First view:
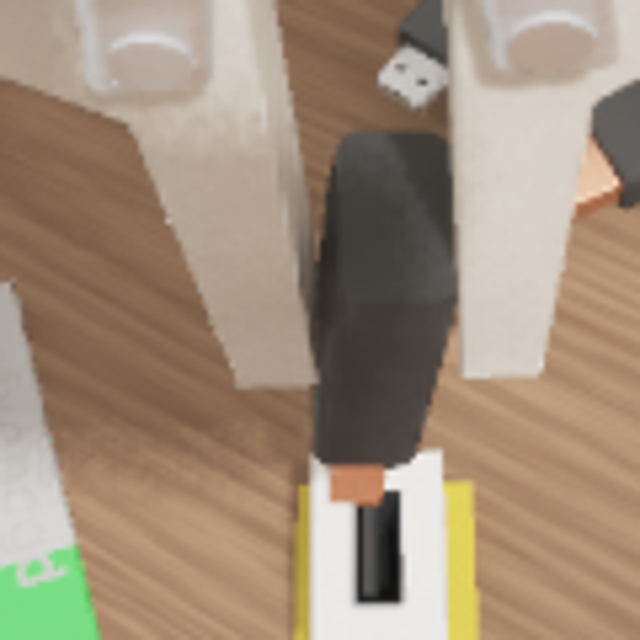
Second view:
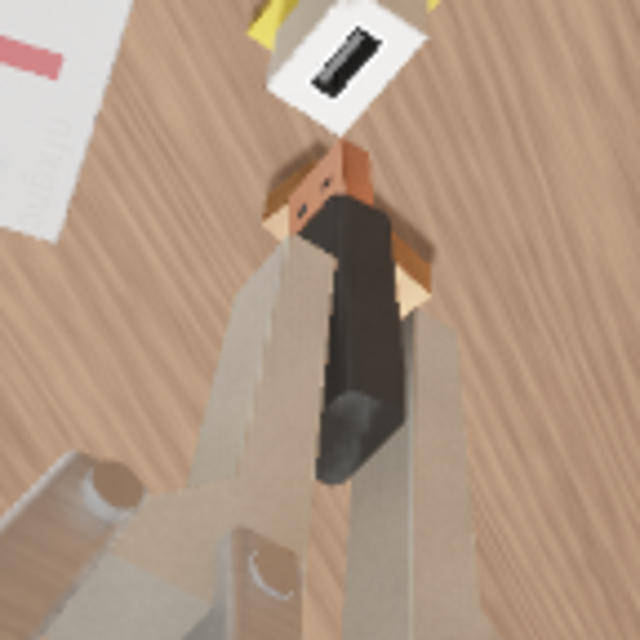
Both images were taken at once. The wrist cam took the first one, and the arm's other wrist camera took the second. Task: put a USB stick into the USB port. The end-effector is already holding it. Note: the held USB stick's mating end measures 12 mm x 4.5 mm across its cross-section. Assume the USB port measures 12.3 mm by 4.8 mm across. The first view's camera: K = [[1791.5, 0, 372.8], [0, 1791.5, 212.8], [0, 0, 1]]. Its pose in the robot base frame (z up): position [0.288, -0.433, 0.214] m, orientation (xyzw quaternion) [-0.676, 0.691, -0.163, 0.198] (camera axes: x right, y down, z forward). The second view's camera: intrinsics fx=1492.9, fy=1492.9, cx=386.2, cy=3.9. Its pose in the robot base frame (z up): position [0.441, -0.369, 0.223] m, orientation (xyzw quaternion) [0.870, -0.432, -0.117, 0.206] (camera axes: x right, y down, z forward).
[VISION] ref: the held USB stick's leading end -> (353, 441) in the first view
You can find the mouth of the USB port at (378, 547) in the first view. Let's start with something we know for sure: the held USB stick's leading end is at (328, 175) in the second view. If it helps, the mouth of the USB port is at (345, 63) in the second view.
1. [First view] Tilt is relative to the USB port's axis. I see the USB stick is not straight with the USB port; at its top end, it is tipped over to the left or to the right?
It is tipped to the right.
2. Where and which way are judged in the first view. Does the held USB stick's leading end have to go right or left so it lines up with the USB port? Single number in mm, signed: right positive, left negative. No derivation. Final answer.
+0.8
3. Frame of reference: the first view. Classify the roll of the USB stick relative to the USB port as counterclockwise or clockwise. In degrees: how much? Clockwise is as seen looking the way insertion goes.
1 degree counterclockwise
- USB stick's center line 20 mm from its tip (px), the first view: (370, 350)
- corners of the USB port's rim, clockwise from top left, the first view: (354, 492), (400, 490), (402, 605), (355, 606)
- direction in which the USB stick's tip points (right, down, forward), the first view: [-0.08, 0.48, 0.88]
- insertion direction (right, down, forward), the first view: [0.05, 0.49, 0.87]
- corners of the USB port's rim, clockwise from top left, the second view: (357, 25), (384, 43), (334, 101), (307, 84)
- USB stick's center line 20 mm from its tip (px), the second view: (334, 285)
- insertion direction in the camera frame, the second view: [0.03, -0.46, 0.89]
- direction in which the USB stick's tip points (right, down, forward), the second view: [-0.07, -0.54, 0.84]
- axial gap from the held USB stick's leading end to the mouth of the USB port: 29.2 mm
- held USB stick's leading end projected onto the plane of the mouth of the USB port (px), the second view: (340, 61)
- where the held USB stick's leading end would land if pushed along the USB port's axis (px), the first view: (370, 549)
